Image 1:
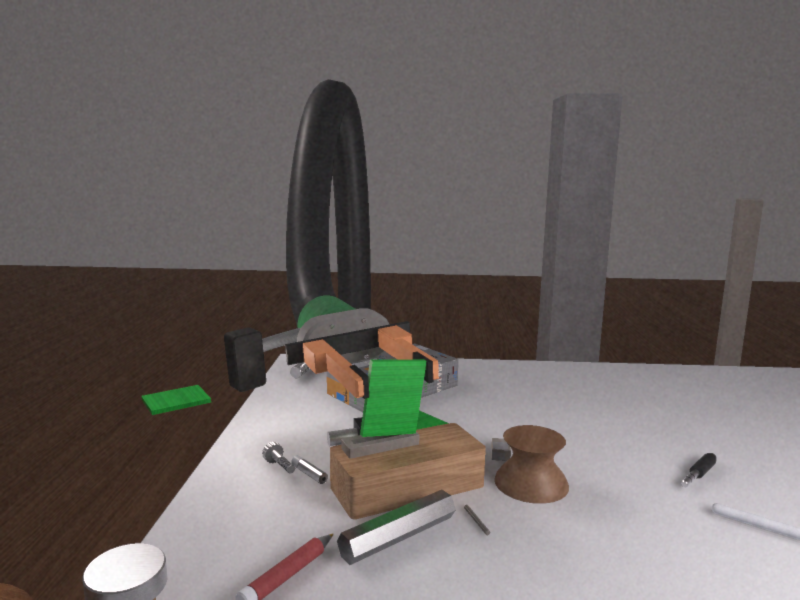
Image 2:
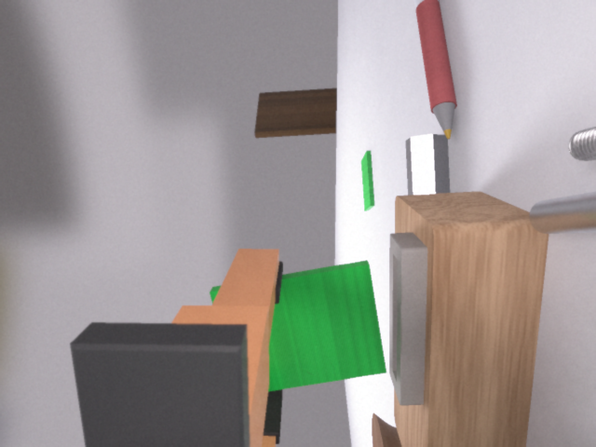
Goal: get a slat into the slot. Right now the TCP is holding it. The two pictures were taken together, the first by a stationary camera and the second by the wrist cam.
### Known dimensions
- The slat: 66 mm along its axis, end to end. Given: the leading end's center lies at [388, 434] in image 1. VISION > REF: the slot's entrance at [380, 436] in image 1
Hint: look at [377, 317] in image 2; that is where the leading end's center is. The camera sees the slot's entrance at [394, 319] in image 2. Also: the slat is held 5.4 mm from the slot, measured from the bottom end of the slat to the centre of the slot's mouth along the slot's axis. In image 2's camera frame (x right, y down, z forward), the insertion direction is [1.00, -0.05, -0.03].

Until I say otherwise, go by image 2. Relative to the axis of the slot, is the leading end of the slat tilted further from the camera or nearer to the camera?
nearer
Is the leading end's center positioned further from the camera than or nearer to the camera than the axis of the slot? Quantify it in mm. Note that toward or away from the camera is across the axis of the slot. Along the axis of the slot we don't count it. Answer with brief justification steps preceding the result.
Image 2: leading end at [377, 317], slot at [394, 319]
Image 1: leading end at [388, 434], slot at [380, 436]
Let g be the gap along the axis, d the offset away from image 2's camera, and s the offset downward in image 2
s ≈ -0.9 mm
In image 2 it looks 7.0 mm out along the axis: 0.98 g + 0.2 d = 7.0
In image 1 it looks 6.5 mm across the axis (right is positive): 0.8 d + 0.61 s = 6.5
Solving: g = 5.3 mm, d = 8.8 mm
Answer: 8.8 mm further
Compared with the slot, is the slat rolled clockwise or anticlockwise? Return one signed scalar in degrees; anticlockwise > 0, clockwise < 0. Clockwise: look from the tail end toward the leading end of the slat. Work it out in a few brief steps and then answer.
Across its leading end, its midline runs from [368, 261] to [385, 369]
Matched to the slot, that would run from [368, 262] to [385, 368]
So it's rolled about 0°
Answer: 0
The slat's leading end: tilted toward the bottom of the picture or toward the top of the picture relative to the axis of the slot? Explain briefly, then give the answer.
Leading end at [377, 317]
30 mm back along its center line: [307, 329]
If it were straight, that would be at [306, 320]
The difference has a component of 8.3 px toward the bottom of the picture
At about 2.43 px/mm, that's 8.3 / 2.43 = 3.4 mm
Its tail end leans asin(3.4 / 30) = 7° that way, so its leading end points toward the top of the picture
Answer: up
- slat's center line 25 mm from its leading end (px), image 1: [392, 406]
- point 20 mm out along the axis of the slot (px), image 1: [380, 415]
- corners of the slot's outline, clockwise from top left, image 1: [350, 440], [406, 429], [410, 433], [353, 444]
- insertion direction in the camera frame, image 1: [-0.01, 0.97, 0.23]
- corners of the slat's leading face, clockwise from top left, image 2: [367, 259], [369, 264], [387, 373], [384, 365]
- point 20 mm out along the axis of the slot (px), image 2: [344, 321]
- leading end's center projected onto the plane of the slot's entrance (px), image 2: [390, 316]
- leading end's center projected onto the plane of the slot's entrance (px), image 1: [388, 439]
